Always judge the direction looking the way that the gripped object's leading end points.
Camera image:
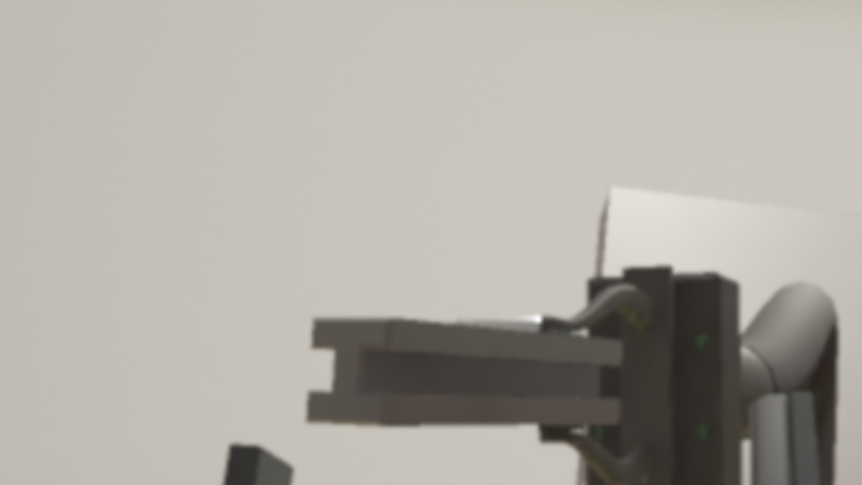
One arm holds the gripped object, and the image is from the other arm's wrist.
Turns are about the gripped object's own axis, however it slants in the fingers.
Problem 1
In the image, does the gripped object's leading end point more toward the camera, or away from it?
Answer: Toward
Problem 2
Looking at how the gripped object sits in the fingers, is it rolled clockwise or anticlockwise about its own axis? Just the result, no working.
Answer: Anticlockwise
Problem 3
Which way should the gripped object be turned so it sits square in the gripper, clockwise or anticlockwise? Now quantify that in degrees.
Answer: Clockwise, 3 degrees
